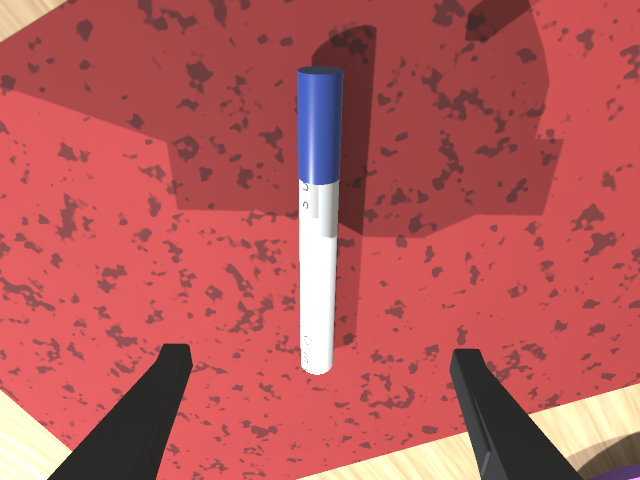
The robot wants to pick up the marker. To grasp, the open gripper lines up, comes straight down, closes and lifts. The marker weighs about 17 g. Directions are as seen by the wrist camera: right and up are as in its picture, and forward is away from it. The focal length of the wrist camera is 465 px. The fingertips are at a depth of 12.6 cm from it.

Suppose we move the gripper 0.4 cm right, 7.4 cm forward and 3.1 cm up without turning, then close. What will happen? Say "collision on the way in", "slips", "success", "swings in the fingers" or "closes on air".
success
